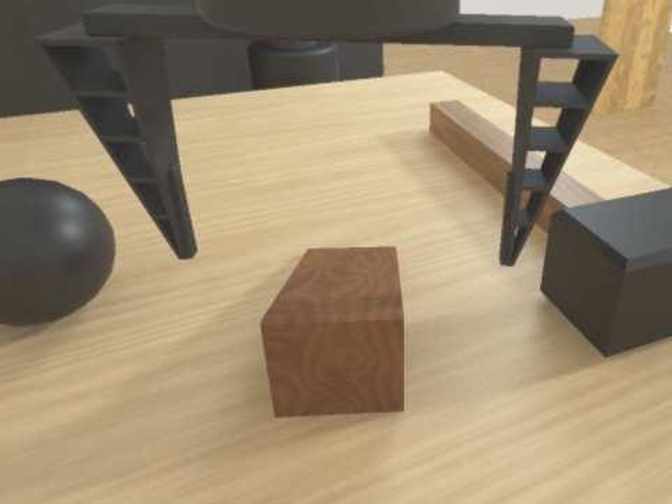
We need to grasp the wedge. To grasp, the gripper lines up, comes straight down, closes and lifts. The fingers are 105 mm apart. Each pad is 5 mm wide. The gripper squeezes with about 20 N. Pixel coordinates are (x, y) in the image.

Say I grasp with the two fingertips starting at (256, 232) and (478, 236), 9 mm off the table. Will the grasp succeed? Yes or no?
No
